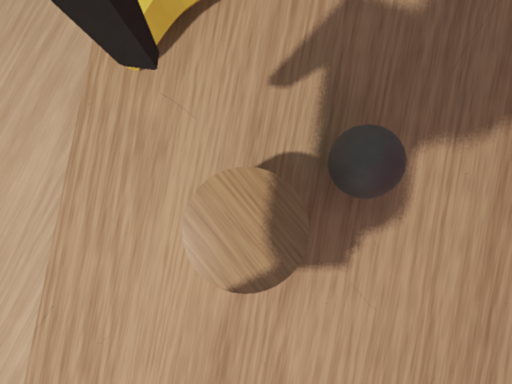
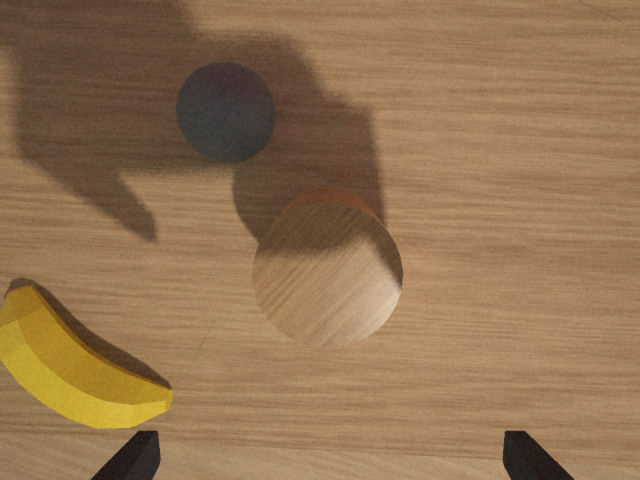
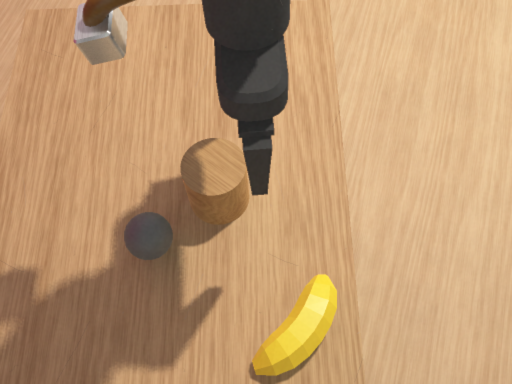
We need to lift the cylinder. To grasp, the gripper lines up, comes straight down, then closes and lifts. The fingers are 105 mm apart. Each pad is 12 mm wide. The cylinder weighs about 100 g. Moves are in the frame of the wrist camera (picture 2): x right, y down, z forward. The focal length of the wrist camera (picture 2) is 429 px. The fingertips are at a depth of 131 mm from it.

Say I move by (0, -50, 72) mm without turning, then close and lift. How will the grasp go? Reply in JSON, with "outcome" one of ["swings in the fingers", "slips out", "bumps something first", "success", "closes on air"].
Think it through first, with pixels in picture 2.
Open fingertips: (216, 267) and (438, 265)
Their height above the table: 29 mm
Way in: clear.
The fingers overlap it by 34 mm from their tips.
Width at the pads: 58 mm
Once gripped, the pads press on it head-on.
Weight: about 100 g
Center of mass: (327, 257), 5 mm horizontally from the middle of where it's gripped
The pads can hold that.
Answer: {"outcome": "success"}
